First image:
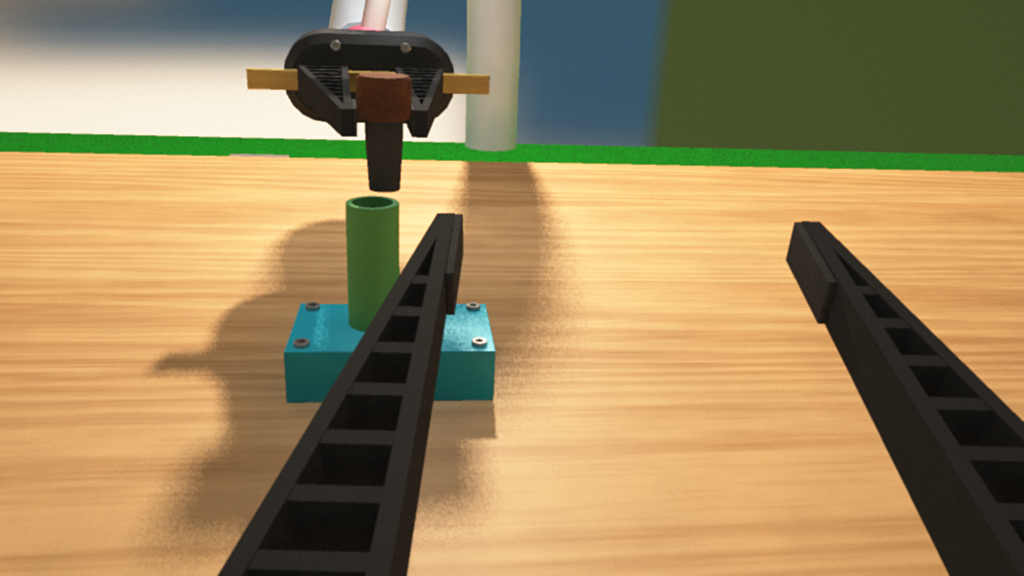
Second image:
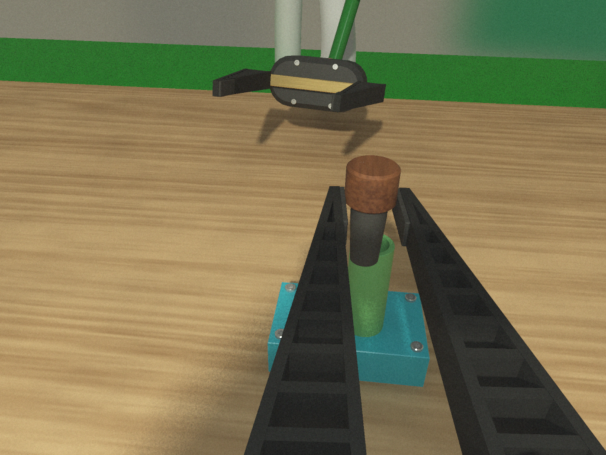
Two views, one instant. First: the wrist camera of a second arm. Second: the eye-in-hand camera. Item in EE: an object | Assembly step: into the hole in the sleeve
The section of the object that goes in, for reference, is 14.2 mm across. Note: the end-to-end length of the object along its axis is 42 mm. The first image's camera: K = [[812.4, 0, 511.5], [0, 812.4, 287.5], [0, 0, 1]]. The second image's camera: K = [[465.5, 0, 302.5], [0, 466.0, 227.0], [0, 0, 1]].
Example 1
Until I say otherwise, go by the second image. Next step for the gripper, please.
Move the object 3 mm right and 14 mm to the far side. Then slide it straight in.
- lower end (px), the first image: x=384, y=188
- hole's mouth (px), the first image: x=372, y=202
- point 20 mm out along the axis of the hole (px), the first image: x=371, y=147
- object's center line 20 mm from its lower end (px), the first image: x=384, y=136
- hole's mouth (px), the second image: x=372, y=243
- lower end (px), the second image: x=363, y=258
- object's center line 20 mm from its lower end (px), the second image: x=368, y=216
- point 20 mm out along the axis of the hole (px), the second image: x=377, y=203
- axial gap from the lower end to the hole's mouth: 2 mm
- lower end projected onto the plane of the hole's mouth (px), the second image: x=363, y=261
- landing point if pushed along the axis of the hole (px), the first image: x=384, y=192
